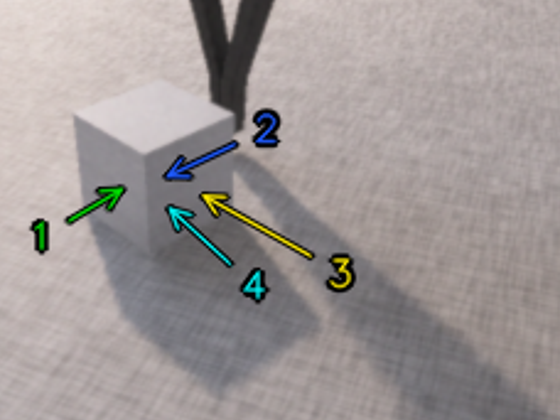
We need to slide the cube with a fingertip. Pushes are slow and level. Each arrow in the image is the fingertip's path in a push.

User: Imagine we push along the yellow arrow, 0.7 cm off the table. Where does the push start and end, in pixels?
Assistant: From (310, 256) to (204, 196)

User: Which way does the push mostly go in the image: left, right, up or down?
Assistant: left

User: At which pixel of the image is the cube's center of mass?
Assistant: (155, 162)

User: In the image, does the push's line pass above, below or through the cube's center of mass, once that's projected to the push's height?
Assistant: Above it

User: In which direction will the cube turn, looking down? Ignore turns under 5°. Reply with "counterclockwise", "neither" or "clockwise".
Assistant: counterclockwise
